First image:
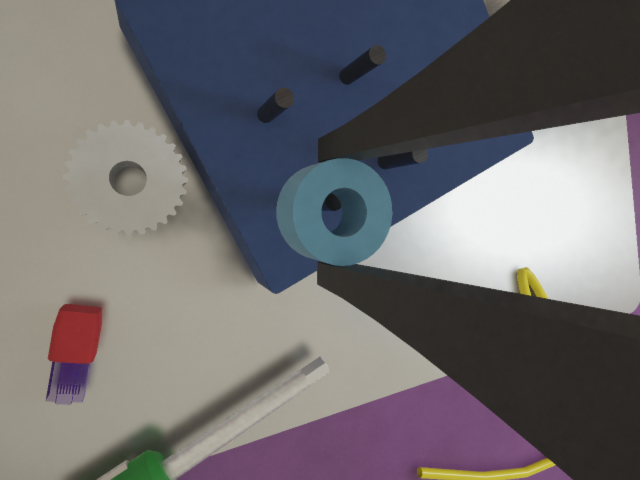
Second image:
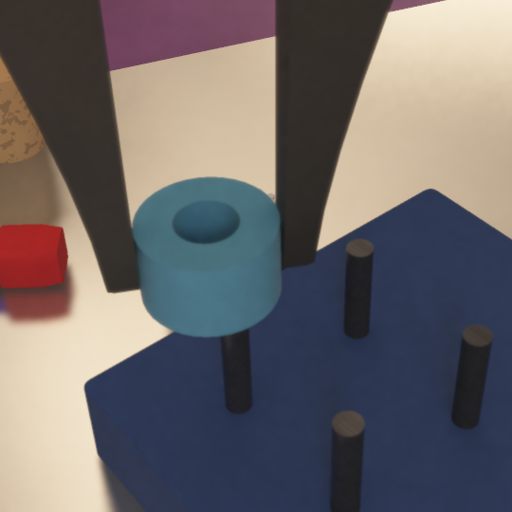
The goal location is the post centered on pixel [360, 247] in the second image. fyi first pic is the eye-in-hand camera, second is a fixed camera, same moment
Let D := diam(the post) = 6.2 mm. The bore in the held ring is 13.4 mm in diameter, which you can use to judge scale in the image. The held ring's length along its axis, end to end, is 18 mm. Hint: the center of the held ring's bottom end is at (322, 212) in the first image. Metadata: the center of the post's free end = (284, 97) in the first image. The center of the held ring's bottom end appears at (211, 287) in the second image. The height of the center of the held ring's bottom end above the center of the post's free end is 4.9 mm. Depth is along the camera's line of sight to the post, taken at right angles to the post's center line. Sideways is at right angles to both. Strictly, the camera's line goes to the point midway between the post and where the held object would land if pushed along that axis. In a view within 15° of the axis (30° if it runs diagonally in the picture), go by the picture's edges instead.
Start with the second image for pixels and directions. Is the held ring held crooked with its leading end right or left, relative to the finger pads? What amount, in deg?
0.0°
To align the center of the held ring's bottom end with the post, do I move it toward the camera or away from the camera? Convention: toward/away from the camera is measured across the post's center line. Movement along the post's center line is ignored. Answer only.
Away
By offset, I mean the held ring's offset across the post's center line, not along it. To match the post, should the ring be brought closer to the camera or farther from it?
Farther
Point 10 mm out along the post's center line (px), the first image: (293, 89)
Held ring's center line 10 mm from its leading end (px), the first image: (334, 212)
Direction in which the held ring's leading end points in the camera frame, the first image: [-0.34, -0.05, 0.94]
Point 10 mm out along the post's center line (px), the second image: (361, 213)
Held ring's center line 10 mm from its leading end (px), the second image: (208, 251)
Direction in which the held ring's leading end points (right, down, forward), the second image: [0.01, 0.76, 0.64]
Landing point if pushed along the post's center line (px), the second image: (212, 303)
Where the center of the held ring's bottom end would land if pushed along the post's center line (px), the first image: (317, 212)
